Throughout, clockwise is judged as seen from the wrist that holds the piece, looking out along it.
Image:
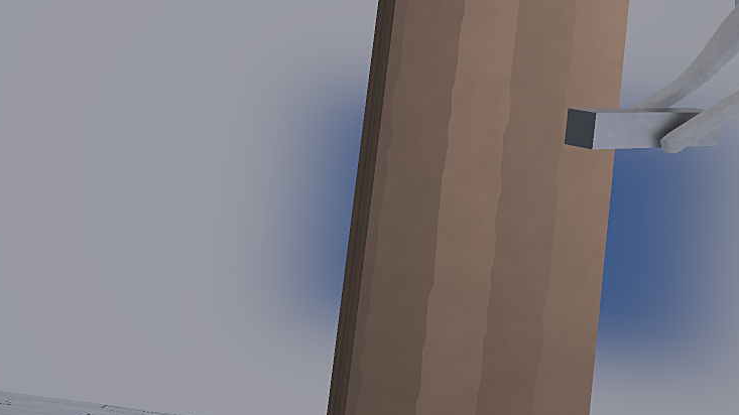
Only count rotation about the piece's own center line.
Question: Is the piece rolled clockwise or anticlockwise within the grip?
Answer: clockwise
